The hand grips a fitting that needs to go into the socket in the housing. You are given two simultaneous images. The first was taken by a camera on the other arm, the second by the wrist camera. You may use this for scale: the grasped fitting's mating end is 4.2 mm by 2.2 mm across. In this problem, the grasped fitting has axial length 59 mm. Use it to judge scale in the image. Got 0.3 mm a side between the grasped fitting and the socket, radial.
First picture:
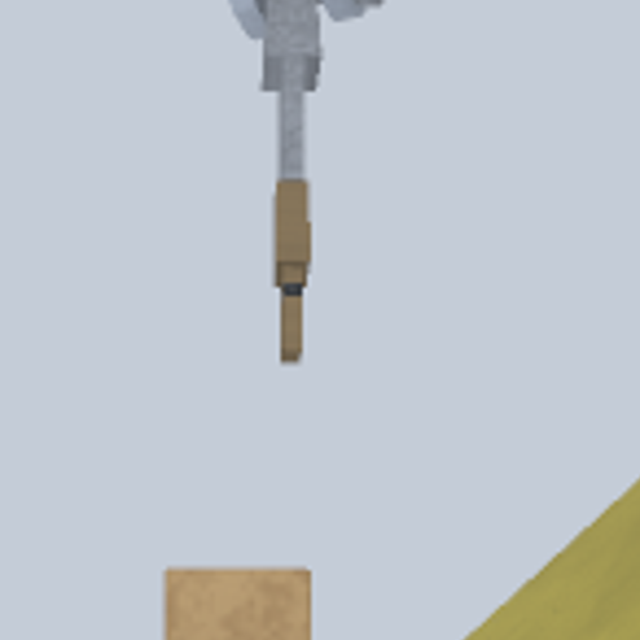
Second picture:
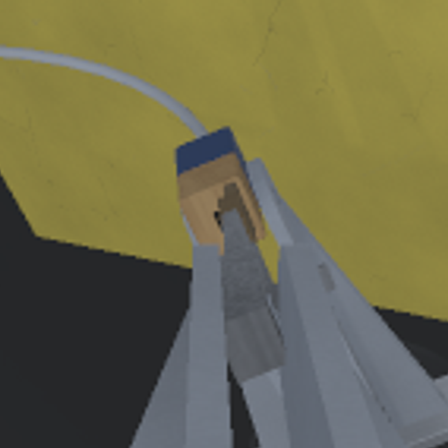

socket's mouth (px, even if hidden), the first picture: x=234, y=571
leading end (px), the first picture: x=291, y=356
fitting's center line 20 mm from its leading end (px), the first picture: x=291, y=197
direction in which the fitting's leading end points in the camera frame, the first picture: [-0.03, 0.93, -0.36]
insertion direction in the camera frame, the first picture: [0.00, 0.99, -0.16]
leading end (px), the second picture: x=233, y=193
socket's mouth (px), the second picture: x=223, y=220
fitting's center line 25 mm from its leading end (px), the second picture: x=240, y=244
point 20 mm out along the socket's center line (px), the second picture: x=231, y=275
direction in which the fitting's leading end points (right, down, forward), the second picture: [-0.02, -0.14, 0.99]
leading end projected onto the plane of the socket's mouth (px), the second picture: x=223, y=133
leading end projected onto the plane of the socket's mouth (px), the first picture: x=294, y=578
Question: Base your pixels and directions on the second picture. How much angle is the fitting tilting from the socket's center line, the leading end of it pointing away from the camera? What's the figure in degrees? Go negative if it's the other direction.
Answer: 12
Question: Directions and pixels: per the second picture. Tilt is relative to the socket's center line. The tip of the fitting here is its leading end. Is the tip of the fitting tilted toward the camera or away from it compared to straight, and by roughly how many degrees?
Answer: Away from the camera, 12°
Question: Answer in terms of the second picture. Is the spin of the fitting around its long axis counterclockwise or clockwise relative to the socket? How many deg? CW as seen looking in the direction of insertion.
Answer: Hard to tell from this view: probably between 16° clockwise and 24° counterclockwise. I'd look again from closer, or from another side.
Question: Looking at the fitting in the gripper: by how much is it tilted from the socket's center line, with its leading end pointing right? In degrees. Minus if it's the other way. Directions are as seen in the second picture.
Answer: 1
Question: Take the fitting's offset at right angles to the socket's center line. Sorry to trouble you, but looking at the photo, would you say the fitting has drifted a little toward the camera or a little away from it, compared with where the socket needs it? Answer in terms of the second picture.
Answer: toward
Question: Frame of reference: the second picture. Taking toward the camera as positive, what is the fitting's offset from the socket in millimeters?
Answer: 19.0 mm
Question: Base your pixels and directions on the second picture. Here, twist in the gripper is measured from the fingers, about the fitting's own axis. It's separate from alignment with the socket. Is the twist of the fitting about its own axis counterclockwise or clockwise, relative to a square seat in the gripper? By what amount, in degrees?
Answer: Hard to tell from this view: probably between 12° clockwise and 28° counterclockwise. A closer look or another angle would help.
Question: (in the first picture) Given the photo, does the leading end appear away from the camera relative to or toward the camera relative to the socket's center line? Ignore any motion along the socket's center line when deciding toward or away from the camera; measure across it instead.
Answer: away
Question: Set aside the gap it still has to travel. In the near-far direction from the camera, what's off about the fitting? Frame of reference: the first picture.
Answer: It's too far from the camera.
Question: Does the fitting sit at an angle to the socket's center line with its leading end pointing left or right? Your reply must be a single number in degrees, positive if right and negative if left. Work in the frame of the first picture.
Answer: -1
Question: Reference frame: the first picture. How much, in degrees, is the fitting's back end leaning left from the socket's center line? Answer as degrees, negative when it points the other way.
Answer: -1
